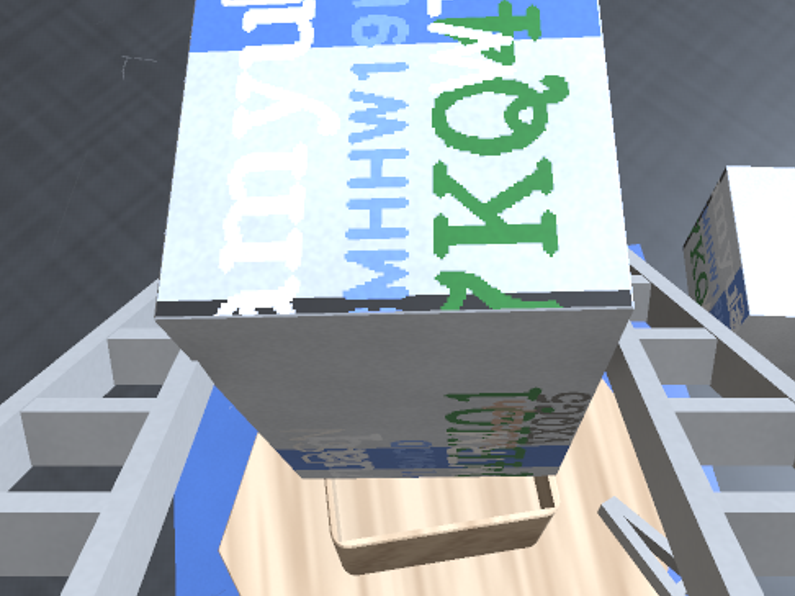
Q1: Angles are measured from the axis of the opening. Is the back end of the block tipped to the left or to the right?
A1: left
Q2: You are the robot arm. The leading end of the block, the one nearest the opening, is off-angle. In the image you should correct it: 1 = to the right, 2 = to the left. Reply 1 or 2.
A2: 2
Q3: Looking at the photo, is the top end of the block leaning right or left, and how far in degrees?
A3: Left, 3°
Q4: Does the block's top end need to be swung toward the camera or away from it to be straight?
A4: The top end needs to be swung away from the camera.
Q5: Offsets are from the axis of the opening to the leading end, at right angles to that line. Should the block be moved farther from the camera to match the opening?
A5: Yes
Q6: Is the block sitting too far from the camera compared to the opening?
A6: No
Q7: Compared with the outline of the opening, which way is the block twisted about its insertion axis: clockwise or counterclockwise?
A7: It's twisted clockwise.
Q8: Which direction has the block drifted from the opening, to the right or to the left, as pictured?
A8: It has drifted to the left.
